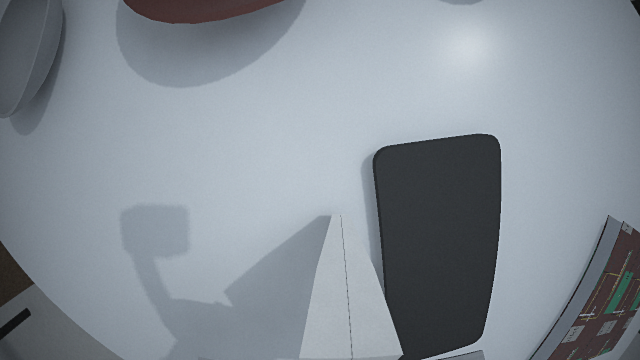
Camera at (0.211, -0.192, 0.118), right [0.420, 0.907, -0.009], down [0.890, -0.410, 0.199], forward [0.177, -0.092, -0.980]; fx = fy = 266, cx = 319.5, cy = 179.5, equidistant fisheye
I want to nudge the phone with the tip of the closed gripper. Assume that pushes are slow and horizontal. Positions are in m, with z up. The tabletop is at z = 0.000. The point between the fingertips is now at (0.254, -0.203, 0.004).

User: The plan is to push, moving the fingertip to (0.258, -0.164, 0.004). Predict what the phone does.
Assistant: It slides, and turns clockwise by about 15° (seen from above).

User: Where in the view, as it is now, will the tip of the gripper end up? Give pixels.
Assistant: (421, 195)

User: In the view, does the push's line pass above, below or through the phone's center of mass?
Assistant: Above it
